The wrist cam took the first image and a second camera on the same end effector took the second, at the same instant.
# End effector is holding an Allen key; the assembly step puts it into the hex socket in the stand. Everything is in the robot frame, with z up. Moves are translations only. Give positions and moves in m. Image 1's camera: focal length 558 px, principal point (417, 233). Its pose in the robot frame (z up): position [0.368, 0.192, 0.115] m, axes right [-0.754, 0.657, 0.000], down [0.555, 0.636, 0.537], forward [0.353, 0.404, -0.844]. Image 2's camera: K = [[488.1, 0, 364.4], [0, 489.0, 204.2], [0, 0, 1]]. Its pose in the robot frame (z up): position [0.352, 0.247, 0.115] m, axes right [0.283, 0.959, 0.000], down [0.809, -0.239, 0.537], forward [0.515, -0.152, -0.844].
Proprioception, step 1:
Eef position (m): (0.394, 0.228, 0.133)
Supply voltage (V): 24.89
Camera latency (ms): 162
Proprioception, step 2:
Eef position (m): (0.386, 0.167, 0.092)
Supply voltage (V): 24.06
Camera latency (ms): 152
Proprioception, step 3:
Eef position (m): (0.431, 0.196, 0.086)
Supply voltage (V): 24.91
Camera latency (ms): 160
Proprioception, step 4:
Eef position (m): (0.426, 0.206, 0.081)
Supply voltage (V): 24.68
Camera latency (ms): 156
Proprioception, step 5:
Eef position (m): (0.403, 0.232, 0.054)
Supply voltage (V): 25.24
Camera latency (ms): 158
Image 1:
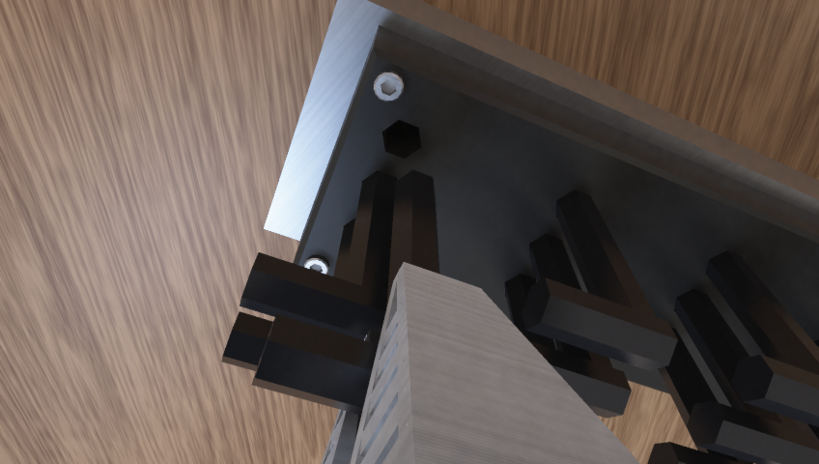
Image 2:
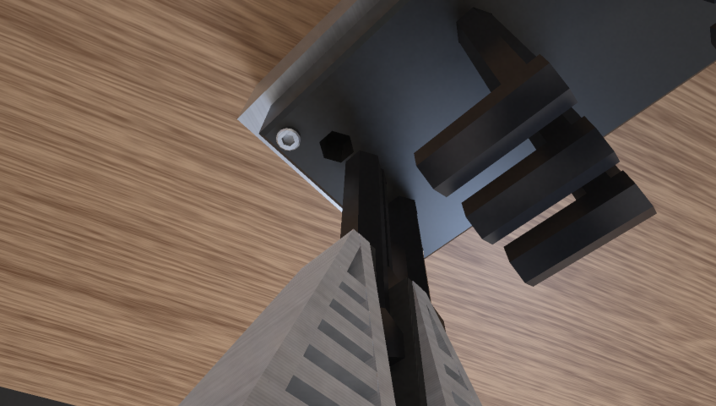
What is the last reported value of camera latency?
158 ms
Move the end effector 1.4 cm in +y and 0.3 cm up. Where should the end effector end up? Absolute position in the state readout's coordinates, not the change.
(0.403, 0.246, 0.057)
